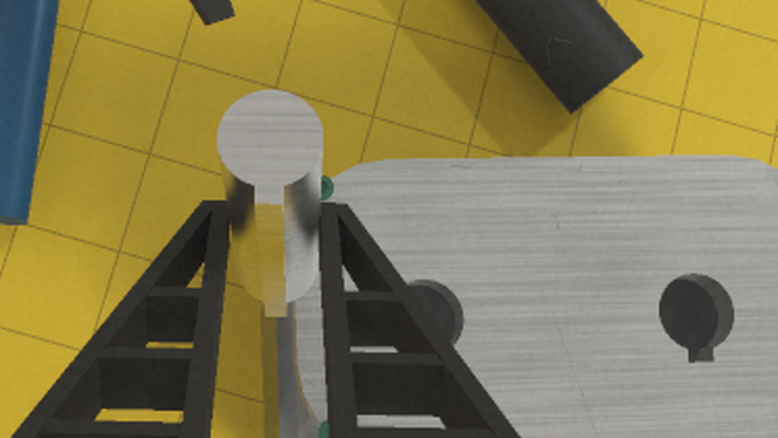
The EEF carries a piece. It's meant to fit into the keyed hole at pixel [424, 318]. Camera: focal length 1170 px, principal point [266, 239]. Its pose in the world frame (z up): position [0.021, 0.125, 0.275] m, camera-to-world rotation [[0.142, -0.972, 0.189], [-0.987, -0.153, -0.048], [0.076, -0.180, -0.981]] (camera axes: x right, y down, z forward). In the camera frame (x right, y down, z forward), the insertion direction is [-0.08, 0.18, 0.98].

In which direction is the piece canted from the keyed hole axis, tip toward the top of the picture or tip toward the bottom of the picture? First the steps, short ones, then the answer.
Tip at [277, 265]
50 mm back along its center line: [270, 140]
If it were straight, that would be at [311, 200]
The difference has a component of 60.8 px toward the top of the picture
At about 7.99 px/mm, that's 60.8 / 7.99 = 7.6 mm
Its back end leans asin(7.6 / 50) = 9° that way, so its tip points toward the bottom of the picture
=> Down

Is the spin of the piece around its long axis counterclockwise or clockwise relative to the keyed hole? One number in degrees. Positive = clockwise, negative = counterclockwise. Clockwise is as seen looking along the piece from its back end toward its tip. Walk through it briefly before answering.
Across its tip, its midline runs from [237, 265] to [316, 266]
Matched to the keyed hole, that would run from [237, 267] to [316, 263]
So it's rolled about 3° clockwise
=> 3

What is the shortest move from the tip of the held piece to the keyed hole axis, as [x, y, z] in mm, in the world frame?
[-1.6, -29.6, 0.0]

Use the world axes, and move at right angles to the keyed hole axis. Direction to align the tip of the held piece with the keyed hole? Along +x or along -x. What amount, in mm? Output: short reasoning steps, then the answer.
Move right ≈ 29.1 mm, along [0.14, -0.99, 0.00]
Move toward the bottom of the picture ≈ 5.8 mm, along [-0.99, -0.14, 0.00]
x: 29.1 × 0.14 + 5.8 × -0.99 = -1.7 mm
=> 1.7 mm -x

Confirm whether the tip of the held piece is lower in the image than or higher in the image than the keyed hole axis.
Higher

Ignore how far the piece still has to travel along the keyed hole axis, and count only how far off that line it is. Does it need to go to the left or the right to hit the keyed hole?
right

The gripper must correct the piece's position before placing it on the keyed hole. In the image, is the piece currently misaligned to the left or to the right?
To the left

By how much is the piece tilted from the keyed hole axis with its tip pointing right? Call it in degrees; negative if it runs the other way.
6

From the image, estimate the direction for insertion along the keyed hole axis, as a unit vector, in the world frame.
[0.00, 0.00, -1.00]

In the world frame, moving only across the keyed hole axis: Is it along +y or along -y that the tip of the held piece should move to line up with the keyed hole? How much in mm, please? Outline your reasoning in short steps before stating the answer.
Move right ≈ 29.1 mm, along [0.14, -0.99, 0.00]
Move toward the bottom of the picture ≈ 5.8 mm, along [-0.99, -0.14, 0.00]
y: 29.1 × -0.99 + 5.8 × -0.14 = -29.6 mm
=> 29.6 mm -y

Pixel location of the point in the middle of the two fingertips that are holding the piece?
[274, 221]

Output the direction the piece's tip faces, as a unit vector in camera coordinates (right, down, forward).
[0.02, 0.33, 0.94]

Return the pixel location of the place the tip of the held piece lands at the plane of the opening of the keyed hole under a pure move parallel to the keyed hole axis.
[266, 285]

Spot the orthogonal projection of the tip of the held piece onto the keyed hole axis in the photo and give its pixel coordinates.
[453, 302]

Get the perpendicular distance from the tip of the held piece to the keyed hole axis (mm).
29.6
